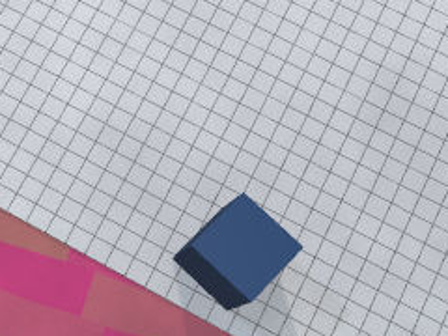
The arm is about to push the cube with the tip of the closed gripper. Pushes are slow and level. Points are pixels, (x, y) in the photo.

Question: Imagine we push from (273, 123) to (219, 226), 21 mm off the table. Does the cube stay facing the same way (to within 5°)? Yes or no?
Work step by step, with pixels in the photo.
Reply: In the photo, it goes mostly down.
The center of mass is at (234, 253). Projected to the push's height, it's at (242, 249).
The push's line passes left of the center of mass.
Pushing down, left of the center of mass, turns it counterclockwise.
Answer: No
